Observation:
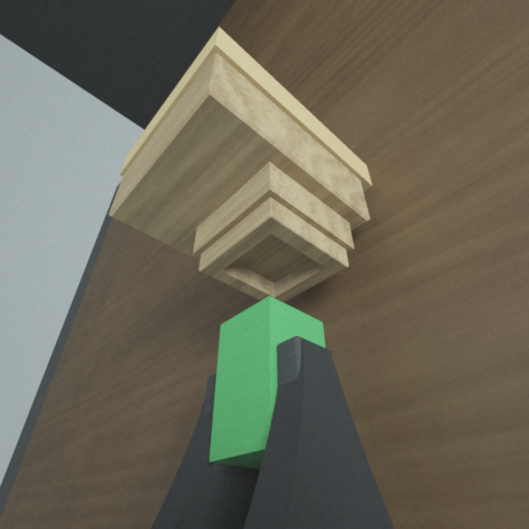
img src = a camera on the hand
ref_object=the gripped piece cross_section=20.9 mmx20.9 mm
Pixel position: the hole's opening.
(273, 269)
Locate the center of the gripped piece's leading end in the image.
(271, 323)
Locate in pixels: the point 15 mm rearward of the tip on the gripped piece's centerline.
(272, 374)
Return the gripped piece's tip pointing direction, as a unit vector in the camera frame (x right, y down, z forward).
[0.00, -0.78, 0.62]
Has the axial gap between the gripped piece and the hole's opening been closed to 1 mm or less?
No
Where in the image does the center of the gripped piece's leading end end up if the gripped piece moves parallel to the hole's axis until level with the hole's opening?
(270, 270)
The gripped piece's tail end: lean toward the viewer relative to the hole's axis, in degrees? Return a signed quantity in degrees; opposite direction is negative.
0.0
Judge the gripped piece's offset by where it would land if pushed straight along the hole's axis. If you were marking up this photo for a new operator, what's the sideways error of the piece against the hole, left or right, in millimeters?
Left, 0.8 mm
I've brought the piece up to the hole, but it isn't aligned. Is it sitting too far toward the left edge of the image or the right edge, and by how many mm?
The left edge, 0.8 mm
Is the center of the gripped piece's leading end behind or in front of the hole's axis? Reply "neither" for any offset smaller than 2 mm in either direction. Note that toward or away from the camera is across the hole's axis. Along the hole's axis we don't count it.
neither
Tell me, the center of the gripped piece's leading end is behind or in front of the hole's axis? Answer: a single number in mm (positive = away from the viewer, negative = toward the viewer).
0.5
